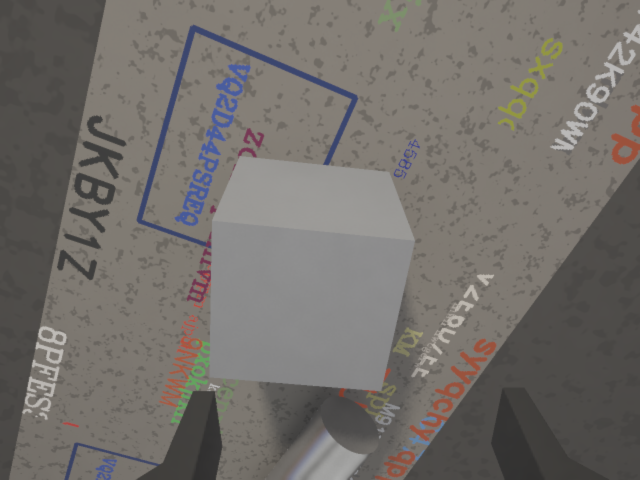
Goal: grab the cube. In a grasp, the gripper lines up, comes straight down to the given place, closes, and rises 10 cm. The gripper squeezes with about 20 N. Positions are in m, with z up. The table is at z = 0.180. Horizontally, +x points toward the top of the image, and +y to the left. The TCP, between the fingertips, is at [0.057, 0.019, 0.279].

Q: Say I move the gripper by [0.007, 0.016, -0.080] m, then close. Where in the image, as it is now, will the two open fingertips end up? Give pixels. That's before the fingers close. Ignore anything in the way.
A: [212, 255] and [399, 253]

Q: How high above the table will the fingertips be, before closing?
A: 0.020 m

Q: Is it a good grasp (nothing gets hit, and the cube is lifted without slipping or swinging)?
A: Yes.
